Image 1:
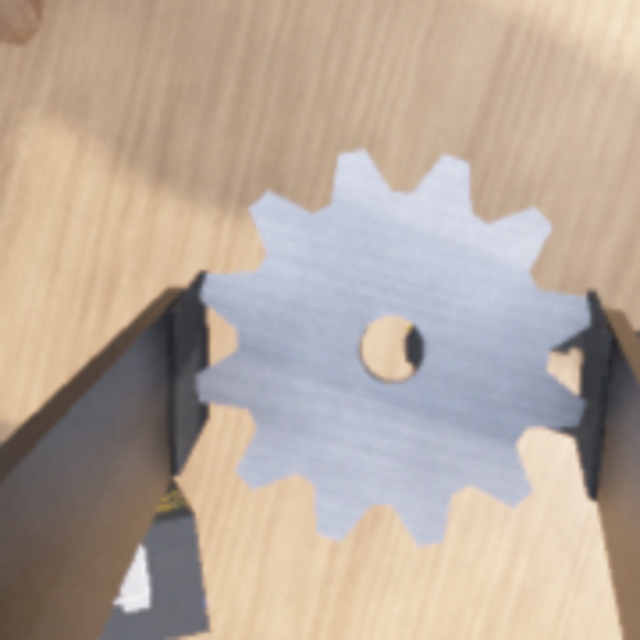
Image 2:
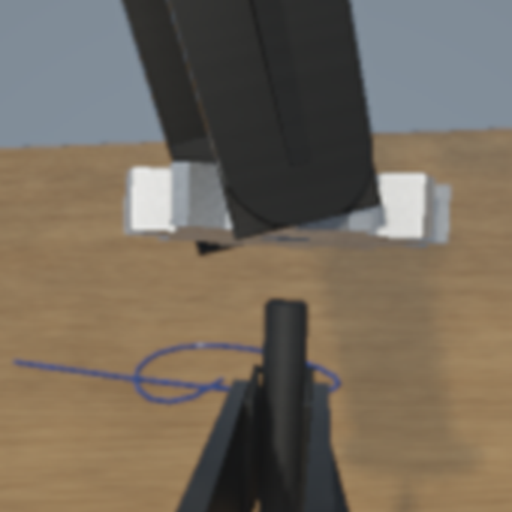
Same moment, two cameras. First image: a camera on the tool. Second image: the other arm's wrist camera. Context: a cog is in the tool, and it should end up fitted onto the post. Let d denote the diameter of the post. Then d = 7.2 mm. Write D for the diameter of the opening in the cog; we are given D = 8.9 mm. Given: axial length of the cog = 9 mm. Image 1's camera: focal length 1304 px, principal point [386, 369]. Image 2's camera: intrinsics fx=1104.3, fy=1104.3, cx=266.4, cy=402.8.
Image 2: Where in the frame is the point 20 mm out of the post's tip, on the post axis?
[291, 172]
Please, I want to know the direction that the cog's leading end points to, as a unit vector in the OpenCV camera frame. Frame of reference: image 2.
[-0.04, 1.00, 0.08]
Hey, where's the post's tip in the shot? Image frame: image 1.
[427, 346]
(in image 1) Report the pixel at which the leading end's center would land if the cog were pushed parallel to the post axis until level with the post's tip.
[396, 344]
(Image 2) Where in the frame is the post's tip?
[286, 299]
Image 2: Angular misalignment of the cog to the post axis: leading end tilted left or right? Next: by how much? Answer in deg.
0°
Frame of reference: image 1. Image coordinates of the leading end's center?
[394, 347]
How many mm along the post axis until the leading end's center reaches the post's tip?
9.8 mm
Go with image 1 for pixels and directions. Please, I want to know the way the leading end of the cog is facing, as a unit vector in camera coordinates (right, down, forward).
[0.04, -0.06, 1.00]
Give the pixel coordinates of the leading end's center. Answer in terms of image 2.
[284, 238]
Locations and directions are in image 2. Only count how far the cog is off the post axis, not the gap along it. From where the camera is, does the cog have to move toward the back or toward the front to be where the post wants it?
front
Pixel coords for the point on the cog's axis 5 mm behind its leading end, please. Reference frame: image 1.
[392, 348]
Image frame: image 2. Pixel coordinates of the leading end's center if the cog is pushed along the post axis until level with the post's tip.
[282, 299]
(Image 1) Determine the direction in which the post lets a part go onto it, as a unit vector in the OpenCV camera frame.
[0.04, -0.06, 1.00]
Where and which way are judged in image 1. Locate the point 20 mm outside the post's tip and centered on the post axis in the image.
[425, 352]
